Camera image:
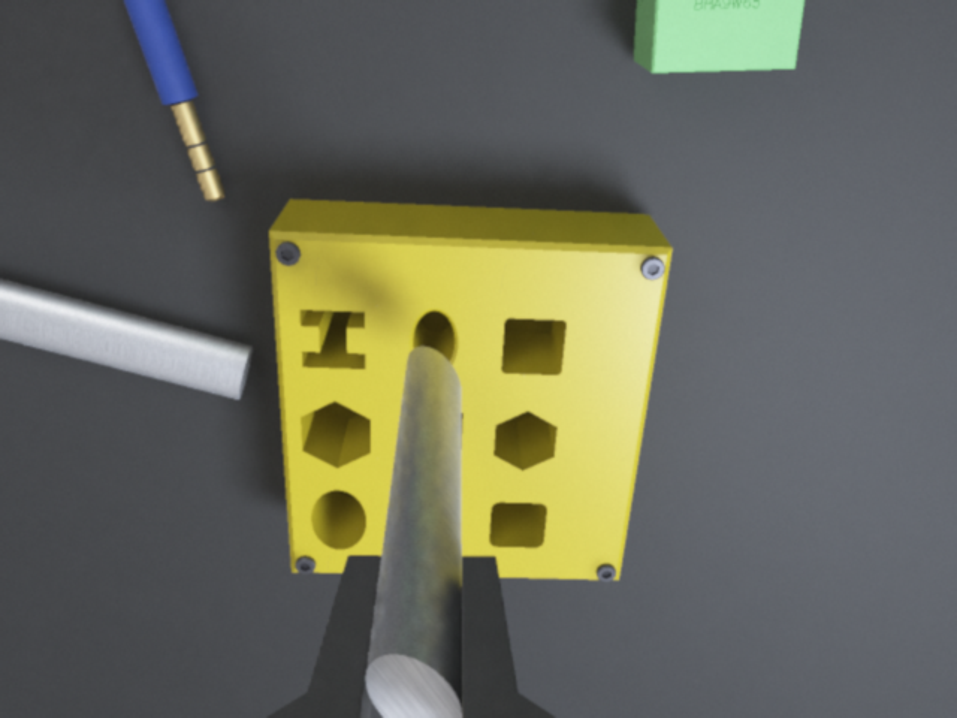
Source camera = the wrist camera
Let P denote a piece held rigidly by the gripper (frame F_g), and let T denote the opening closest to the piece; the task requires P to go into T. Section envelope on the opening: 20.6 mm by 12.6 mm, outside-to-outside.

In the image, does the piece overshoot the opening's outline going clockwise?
No.

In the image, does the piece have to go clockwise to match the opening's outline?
Yes.

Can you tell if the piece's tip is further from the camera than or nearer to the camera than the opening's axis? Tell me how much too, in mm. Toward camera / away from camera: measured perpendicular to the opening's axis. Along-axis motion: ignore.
Nearer, 2.4 mm

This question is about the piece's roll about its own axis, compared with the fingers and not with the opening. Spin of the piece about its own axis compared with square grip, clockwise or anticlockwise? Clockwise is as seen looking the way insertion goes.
Anticlockwise

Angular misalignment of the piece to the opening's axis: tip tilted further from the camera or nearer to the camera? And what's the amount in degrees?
0°

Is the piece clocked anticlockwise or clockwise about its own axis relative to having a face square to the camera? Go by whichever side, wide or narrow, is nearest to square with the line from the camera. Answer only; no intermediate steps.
Anticlockwise
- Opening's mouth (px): (433, 343)
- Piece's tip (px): (434, 378)
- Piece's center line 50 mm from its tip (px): (427, 487)
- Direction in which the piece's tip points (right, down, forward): [-0.02, -0.44, 0.90]
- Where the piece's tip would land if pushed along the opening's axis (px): (436, 336)
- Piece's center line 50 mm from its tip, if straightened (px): (427, 488)
